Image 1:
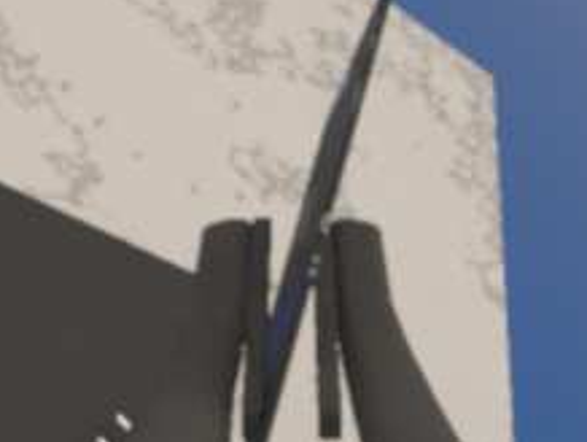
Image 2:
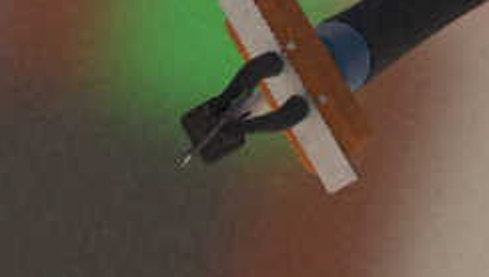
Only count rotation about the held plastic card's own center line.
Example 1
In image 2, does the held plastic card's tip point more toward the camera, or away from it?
Toward
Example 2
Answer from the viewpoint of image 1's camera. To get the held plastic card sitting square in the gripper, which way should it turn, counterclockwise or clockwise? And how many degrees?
Counterclockwise, 16°
